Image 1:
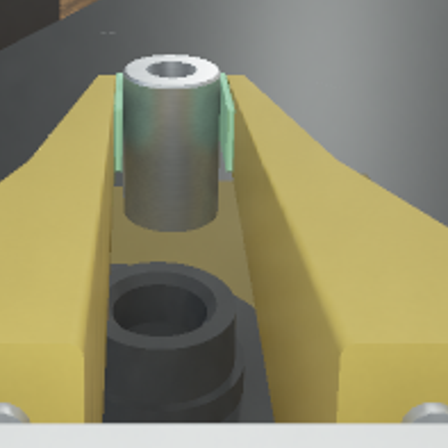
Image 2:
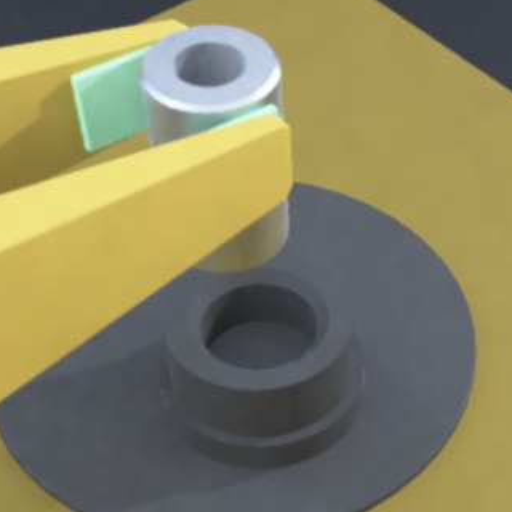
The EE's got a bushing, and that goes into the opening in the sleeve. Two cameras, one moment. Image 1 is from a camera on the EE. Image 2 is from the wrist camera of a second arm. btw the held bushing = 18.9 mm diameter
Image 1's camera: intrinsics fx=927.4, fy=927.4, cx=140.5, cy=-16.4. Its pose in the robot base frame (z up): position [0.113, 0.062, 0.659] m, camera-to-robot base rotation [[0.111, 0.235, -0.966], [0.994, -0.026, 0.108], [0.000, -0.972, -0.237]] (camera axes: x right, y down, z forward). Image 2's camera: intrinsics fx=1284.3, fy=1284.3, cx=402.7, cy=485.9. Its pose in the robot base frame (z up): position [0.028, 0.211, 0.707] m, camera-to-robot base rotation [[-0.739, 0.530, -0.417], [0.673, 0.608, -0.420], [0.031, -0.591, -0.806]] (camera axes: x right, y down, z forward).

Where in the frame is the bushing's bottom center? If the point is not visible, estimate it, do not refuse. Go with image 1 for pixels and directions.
(170, 208)
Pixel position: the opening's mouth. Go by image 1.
(159, 302)
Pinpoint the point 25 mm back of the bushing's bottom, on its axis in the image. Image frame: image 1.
(171, 90)
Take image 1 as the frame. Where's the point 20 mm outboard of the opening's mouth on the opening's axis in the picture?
(160, 215)
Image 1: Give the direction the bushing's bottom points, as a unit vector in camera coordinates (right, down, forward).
[0.00, 0.97, 0.24]
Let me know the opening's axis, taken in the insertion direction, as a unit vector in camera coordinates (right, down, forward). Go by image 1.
[0.00, 0.97, 0.24]
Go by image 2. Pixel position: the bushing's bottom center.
(227, 228)
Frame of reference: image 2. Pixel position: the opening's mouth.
(258, 317)
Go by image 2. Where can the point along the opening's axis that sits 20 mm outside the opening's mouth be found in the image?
(250, 229)
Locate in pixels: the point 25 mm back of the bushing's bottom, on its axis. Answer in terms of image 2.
(212, 91)
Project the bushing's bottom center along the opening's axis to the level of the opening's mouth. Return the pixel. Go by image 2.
(238, 337)
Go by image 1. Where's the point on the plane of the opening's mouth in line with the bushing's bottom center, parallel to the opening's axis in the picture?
(169, 316)
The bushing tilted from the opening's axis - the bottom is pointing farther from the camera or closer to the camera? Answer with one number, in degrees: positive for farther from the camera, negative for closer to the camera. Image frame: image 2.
0
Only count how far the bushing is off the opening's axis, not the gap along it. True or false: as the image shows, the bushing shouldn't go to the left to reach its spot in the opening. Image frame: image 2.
True
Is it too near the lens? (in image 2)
Yes
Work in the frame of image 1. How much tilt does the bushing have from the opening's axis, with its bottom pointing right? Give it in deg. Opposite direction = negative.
0
